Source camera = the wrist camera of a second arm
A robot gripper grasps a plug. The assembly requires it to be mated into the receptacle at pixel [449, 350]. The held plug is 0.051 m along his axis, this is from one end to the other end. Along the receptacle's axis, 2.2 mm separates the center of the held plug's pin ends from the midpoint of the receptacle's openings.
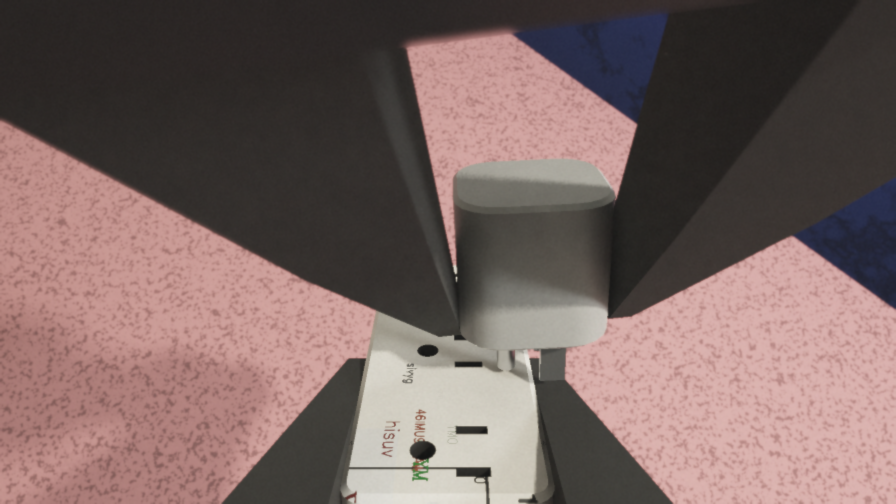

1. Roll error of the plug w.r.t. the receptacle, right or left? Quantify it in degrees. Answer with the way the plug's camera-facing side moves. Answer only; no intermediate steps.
0.0 degrees

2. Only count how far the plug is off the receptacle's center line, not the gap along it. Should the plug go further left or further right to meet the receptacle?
left

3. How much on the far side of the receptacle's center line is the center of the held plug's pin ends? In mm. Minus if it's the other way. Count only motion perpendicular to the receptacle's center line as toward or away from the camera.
-8.1

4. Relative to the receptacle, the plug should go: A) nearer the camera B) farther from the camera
B

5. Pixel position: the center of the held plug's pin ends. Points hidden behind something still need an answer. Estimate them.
(528, 365)

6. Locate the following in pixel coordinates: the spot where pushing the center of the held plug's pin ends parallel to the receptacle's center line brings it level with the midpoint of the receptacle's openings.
(528, 372)

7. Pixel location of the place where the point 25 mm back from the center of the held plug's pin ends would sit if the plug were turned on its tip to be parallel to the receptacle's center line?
(534, 281)

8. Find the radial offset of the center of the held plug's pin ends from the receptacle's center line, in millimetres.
22.9
